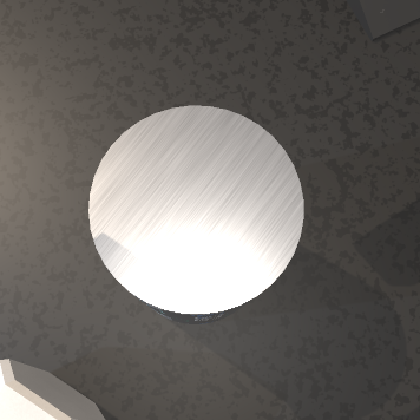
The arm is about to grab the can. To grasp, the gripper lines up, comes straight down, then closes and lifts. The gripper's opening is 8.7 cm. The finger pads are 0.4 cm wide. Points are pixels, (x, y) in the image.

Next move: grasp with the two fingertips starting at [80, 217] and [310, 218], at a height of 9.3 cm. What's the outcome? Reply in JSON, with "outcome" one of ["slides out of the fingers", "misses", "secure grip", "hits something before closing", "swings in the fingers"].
{"outcome": "secure grip"}
